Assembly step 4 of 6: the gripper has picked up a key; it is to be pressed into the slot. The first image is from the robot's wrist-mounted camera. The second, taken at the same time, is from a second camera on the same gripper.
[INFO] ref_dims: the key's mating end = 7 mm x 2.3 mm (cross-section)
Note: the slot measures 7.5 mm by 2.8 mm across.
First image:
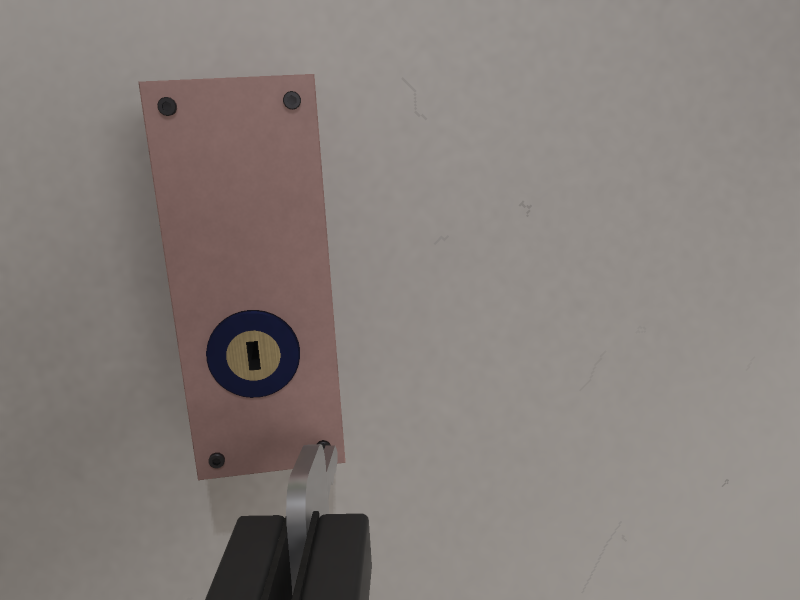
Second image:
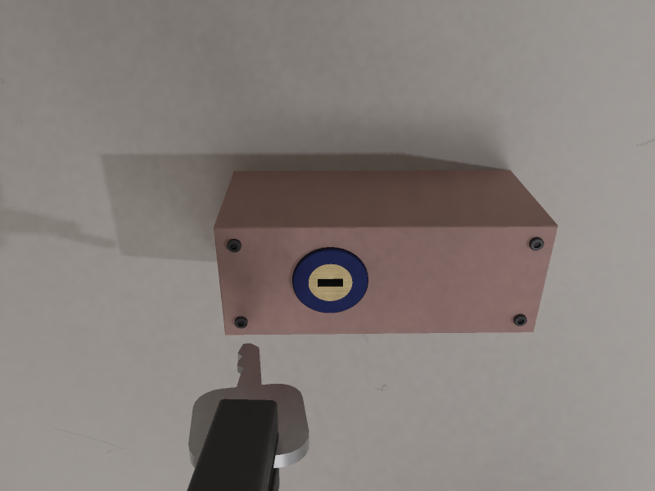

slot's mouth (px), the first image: (253, 355)
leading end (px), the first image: (332, 454)
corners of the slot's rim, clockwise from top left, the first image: (245, 341), (257, 340), (261, 369), (249, 370)
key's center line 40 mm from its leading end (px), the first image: (307, 534)
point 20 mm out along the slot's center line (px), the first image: (248, 387)
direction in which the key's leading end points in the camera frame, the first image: [0.02, -0.15, 0.99]
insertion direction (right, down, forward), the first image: [-0.15, -0.27, 0.95]
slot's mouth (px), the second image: (330, 282)
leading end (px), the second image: (247, 346)
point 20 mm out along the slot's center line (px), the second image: (332, 323)
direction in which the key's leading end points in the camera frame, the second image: [-0.15, -0.33, 0.93]
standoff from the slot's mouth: 8.3 mm
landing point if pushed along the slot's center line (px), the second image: (250, 329)
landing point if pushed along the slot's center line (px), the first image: (331, 439)
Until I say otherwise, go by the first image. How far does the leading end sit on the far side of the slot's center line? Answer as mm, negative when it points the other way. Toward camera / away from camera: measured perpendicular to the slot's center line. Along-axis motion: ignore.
23.1
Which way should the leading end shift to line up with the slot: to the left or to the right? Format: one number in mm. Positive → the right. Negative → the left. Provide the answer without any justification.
-19.5
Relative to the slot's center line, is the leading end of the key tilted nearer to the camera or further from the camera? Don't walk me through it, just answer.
further
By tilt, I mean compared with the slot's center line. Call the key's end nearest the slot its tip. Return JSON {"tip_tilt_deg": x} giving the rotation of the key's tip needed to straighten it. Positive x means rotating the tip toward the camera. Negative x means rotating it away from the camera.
{"tip_tilt_deg": 7}
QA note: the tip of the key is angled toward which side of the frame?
Right
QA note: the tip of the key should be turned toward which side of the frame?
Left
